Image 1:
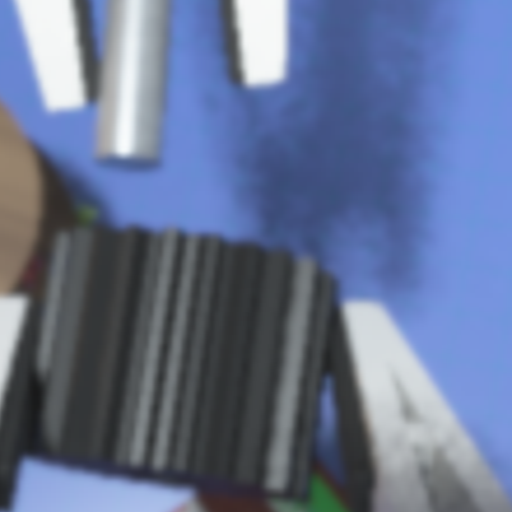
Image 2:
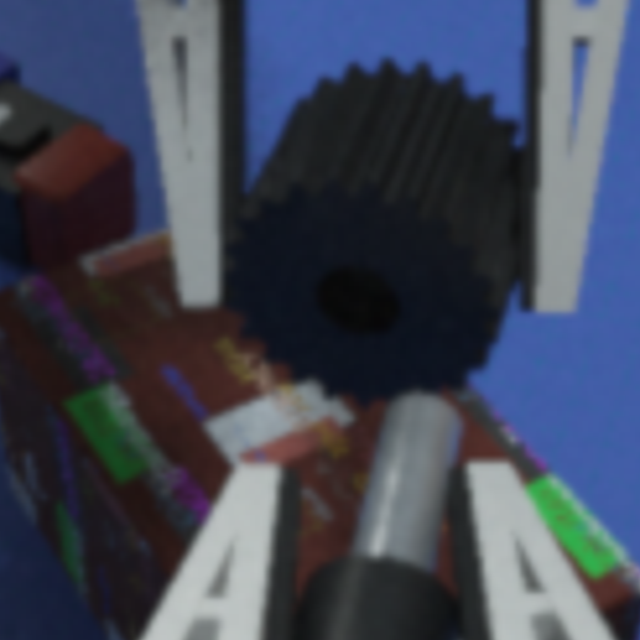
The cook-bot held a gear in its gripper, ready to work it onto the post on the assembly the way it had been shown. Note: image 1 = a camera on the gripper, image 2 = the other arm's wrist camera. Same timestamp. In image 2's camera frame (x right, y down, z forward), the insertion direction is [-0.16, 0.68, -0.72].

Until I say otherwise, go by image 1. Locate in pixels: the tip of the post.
[128, 163]
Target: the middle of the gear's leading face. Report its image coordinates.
[196, 263]
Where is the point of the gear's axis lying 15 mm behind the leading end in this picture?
[173, 417]
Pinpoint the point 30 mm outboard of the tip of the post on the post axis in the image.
[106, 462]
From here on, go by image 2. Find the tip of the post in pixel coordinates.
[422, 423]
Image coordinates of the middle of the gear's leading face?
[357, 301]
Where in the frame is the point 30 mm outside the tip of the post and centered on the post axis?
[464, 234]
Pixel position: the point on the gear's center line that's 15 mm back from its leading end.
[395, 209]
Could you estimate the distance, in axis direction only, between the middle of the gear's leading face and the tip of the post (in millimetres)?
10.8 mm
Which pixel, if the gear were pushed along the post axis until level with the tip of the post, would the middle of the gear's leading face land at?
[336, 374]
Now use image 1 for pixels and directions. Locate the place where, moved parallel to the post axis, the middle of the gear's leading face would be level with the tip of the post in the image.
[203, 154]
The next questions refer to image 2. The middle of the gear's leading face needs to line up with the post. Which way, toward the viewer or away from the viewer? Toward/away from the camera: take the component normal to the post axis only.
Away
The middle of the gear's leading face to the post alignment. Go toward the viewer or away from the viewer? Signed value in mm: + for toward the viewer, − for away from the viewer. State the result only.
-3.2
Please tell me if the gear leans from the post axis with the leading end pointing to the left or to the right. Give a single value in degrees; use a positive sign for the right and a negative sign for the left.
-4
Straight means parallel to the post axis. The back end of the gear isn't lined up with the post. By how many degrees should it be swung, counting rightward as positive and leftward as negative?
-4°
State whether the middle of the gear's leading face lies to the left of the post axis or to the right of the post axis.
Left
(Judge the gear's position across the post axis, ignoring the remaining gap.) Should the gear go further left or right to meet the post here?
right
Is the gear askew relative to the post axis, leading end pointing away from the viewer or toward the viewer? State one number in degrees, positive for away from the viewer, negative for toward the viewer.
3
